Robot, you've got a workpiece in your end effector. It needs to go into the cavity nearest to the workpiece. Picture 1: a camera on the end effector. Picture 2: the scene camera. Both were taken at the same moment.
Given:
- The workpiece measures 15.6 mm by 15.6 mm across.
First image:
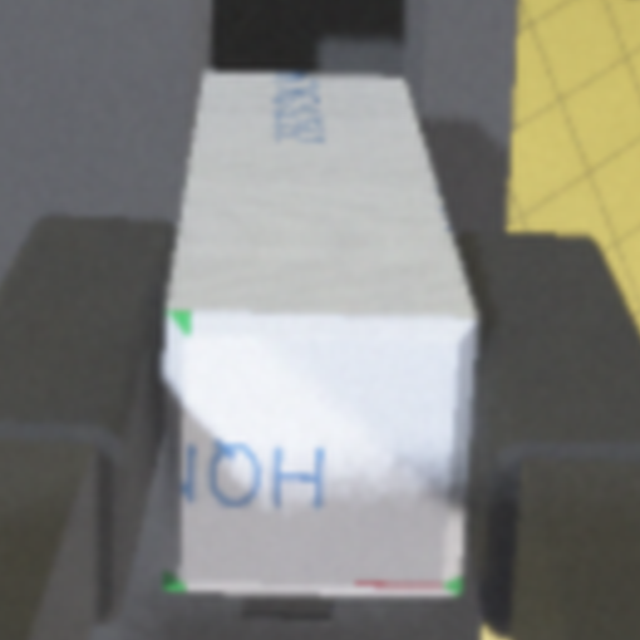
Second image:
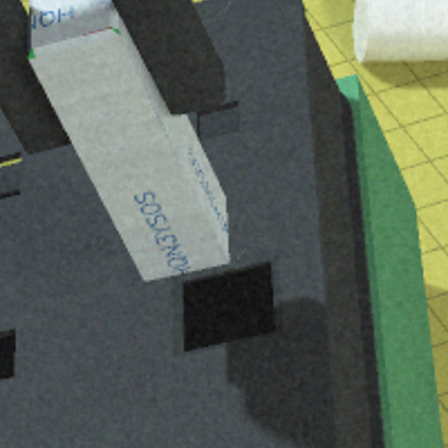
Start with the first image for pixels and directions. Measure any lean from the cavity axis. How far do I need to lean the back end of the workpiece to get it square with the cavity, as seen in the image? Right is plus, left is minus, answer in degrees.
-2°
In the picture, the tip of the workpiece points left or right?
left
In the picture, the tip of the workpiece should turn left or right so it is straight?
right
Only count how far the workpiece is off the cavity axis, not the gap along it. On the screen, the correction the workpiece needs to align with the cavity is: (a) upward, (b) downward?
(a) upward
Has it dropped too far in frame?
Yes
